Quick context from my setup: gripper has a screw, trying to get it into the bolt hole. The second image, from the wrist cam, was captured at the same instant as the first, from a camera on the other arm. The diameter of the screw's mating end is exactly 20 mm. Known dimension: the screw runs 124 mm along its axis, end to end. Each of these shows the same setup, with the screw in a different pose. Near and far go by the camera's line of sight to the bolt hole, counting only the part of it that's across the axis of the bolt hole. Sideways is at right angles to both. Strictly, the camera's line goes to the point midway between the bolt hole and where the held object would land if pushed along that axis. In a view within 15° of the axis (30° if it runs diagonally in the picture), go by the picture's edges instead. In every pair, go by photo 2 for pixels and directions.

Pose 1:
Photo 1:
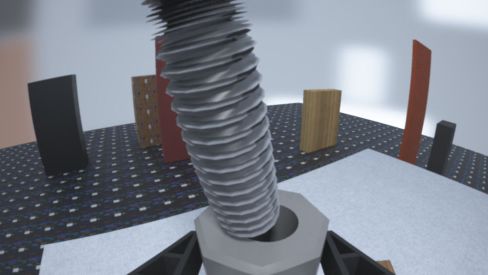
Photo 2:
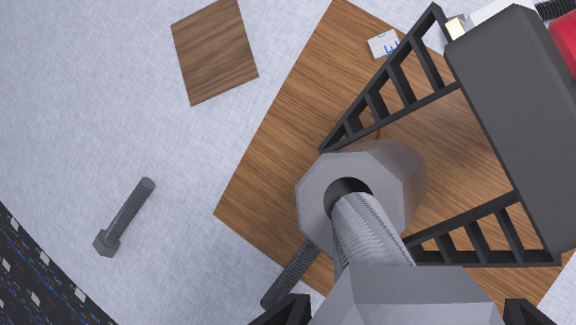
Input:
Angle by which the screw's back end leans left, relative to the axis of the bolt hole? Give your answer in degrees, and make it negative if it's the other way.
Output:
-17

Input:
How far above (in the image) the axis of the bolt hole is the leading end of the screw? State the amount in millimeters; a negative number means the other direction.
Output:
-4.1

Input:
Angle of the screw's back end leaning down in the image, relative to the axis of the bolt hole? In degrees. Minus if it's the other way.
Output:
0

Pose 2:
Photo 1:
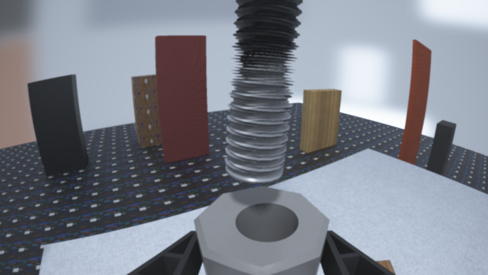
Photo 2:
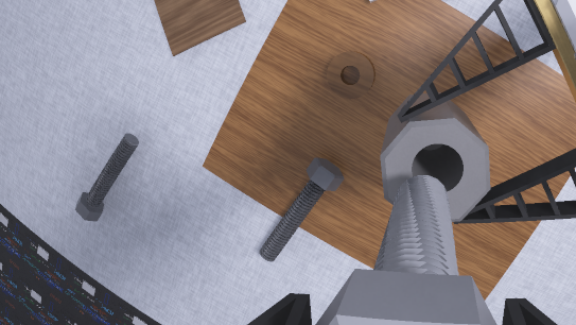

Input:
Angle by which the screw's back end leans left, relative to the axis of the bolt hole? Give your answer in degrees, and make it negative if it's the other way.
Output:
2

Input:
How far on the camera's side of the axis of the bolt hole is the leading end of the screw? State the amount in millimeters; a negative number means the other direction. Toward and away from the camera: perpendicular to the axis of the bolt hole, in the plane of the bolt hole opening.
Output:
-7.2

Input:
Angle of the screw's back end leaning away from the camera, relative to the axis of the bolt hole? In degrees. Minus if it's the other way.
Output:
-5

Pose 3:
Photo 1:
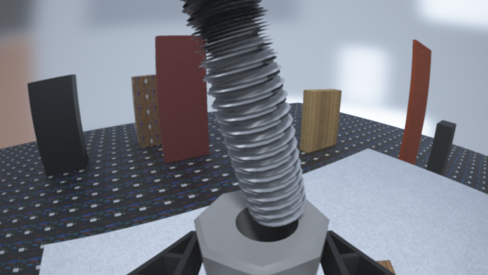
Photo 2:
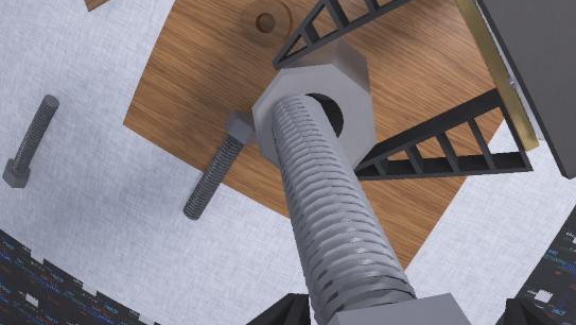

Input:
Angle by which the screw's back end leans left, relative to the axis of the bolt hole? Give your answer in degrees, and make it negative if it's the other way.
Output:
-15

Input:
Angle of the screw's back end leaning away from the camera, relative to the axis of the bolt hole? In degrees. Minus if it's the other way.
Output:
2

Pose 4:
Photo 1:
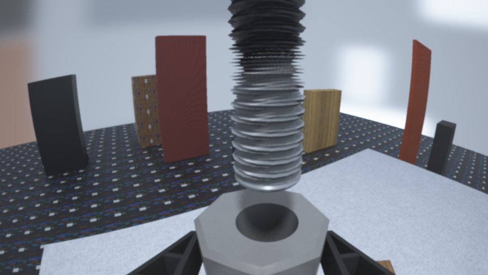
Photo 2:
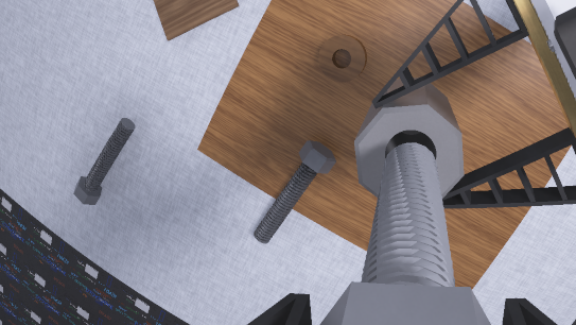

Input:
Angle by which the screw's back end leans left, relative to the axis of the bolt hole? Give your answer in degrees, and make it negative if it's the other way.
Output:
0

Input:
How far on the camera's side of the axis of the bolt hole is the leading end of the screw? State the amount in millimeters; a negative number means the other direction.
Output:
0.0

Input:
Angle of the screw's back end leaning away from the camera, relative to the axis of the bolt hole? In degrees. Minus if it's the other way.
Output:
0

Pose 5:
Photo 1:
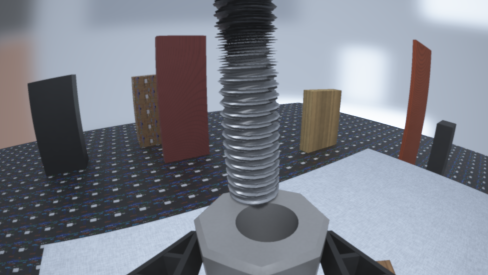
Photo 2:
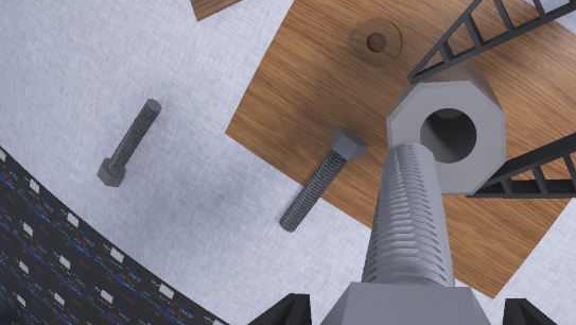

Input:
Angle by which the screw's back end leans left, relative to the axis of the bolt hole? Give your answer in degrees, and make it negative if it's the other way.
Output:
-4

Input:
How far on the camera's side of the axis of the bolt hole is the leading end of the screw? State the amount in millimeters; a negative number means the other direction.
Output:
-13.7

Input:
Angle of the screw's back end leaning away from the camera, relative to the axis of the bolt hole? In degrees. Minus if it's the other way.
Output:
-1

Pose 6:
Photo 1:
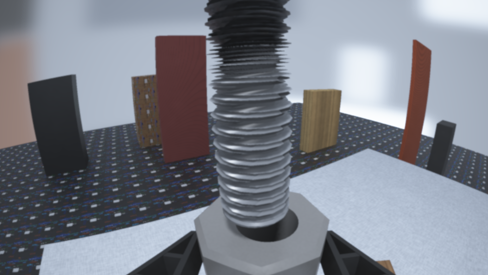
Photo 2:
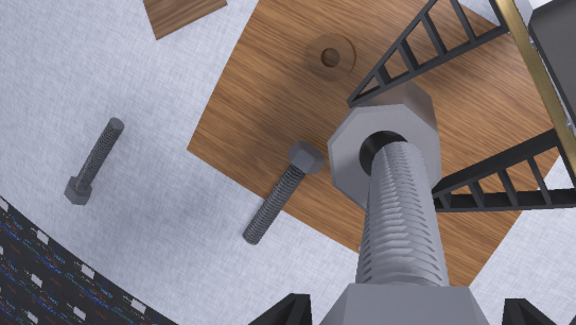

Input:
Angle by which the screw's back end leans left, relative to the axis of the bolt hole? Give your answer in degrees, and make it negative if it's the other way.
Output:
-2

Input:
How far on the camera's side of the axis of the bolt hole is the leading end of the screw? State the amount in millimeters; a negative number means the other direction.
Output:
-0.5

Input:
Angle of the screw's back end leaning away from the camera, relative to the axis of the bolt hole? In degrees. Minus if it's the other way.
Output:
0
